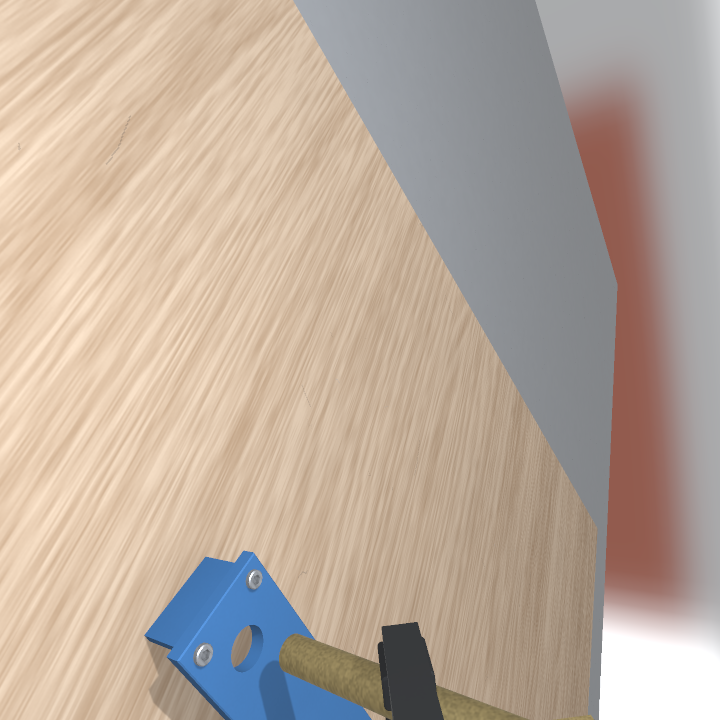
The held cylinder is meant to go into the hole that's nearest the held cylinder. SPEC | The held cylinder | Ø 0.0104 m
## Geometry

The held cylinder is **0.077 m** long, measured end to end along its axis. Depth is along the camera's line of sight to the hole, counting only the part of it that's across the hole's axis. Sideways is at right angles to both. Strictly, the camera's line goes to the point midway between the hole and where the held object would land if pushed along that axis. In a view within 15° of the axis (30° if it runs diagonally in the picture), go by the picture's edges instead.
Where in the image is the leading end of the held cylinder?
(290, 652)
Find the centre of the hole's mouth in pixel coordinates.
(247, 648)
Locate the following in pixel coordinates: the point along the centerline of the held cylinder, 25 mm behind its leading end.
(354, 678)
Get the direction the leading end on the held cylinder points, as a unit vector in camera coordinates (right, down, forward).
[-0.76, 0.09, 0.65]
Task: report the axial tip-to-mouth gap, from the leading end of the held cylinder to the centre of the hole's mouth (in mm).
13
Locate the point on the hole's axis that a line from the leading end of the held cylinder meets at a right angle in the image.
(279, 659)
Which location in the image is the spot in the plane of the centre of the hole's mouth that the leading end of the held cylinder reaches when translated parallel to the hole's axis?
(259, 641)
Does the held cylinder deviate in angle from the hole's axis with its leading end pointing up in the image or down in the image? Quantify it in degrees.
3° up
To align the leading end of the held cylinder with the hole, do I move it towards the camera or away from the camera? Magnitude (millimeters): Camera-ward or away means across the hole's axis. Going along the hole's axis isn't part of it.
4 mm towards
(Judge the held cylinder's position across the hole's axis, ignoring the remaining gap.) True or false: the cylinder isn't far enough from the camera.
False
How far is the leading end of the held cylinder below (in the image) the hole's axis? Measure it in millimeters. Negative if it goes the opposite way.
-3
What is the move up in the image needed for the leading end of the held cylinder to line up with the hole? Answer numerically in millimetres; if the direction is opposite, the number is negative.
-3
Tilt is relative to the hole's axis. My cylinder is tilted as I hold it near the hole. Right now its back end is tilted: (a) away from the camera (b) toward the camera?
b
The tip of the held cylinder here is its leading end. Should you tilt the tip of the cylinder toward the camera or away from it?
toward
